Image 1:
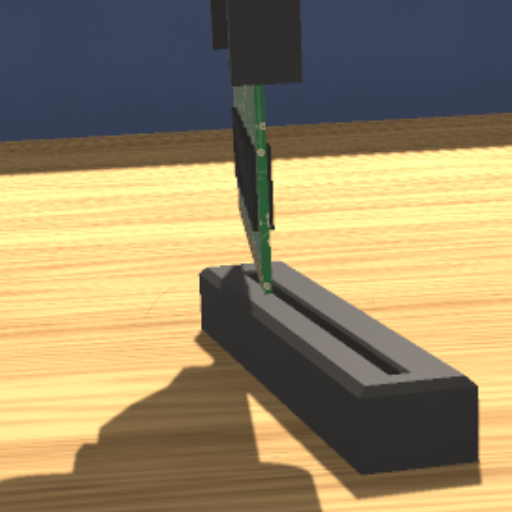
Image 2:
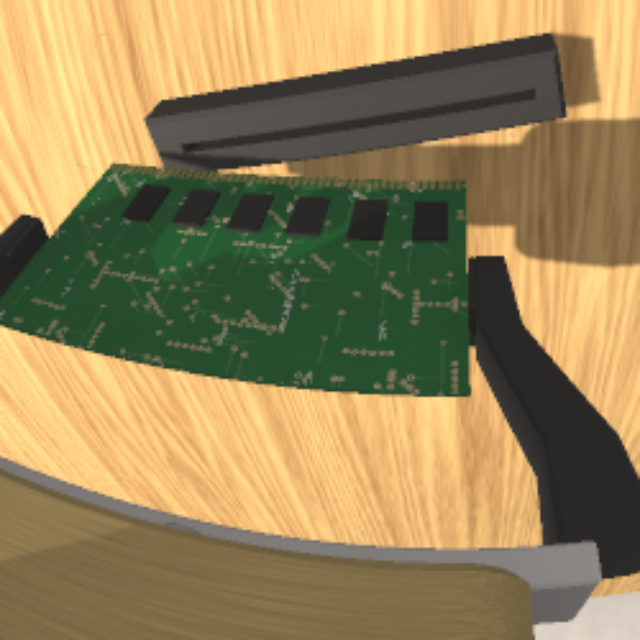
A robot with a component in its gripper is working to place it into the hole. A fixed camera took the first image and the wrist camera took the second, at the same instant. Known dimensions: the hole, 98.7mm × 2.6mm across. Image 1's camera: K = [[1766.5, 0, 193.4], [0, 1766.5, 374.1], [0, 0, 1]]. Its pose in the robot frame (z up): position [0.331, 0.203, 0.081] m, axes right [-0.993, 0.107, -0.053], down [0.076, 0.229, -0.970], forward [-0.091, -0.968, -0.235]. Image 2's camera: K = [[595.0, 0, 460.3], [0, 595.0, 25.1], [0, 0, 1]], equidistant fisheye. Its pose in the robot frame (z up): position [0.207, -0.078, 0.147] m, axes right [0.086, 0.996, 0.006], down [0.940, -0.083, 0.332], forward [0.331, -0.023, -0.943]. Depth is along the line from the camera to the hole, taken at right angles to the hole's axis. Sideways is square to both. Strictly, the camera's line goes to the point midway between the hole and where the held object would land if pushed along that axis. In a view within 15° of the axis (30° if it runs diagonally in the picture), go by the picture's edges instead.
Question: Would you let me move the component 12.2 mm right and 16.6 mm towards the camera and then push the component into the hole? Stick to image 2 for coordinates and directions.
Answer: No. Roll the component 11° counterclockwise, as seen from its back end. Then make that move, and push it straight in.
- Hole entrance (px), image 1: [313, 314]
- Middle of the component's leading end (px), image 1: [253, 246]
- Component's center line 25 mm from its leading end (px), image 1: [247, 116]
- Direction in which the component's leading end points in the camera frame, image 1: [0.05, 0.97, 0.24]
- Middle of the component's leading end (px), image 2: [274, 177]
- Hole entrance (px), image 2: [346, 127]
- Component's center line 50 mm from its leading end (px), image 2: [210, 318]
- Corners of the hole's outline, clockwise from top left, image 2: [187, 145], [529, 91], [531, 100], [190, 153]
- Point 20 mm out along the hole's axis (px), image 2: [332, 169]
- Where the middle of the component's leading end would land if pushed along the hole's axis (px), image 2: [284, 156]
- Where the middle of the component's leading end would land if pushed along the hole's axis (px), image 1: [255, 298]
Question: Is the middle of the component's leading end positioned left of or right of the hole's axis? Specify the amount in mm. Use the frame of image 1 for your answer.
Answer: Left, 10.9 mm
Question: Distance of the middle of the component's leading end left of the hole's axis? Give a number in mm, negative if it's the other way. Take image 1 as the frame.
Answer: 10.9
